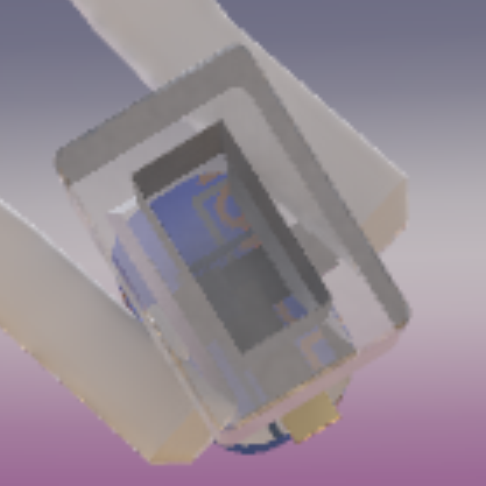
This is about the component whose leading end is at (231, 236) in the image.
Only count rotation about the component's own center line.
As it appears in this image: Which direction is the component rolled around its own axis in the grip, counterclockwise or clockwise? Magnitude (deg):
clockwise, 16.4 degrees
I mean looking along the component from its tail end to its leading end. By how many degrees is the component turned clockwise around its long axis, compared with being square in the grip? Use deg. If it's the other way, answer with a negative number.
-16.4
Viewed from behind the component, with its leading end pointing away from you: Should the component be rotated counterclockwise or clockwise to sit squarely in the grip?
clockwise
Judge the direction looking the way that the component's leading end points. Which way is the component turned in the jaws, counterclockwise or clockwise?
counterclockwise
